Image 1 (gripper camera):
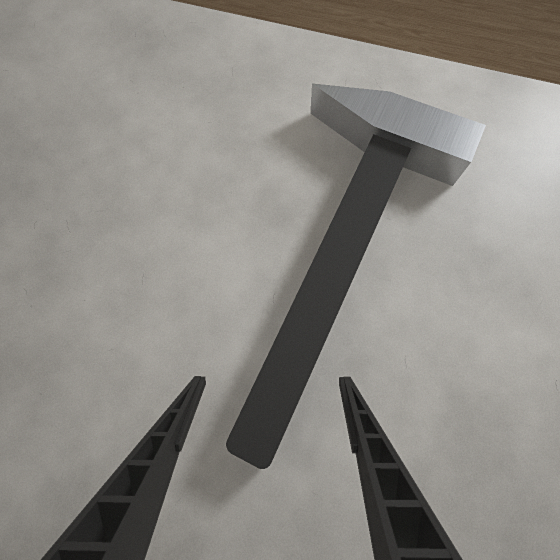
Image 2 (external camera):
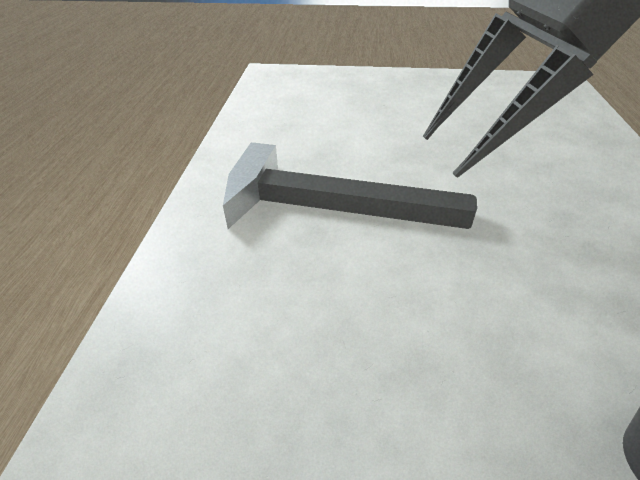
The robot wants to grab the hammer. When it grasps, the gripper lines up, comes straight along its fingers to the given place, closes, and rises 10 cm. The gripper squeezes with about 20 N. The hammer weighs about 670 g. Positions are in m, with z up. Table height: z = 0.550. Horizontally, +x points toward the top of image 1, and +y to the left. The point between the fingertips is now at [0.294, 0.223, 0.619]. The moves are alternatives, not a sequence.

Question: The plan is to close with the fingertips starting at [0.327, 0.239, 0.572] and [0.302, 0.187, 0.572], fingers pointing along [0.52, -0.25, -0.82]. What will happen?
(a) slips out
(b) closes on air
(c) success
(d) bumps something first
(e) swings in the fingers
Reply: a

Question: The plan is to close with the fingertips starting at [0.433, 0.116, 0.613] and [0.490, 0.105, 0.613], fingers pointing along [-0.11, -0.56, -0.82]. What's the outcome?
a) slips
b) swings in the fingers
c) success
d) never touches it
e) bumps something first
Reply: d

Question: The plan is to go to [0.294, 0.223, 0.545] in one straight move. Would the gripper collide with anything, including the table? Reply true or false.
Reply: true
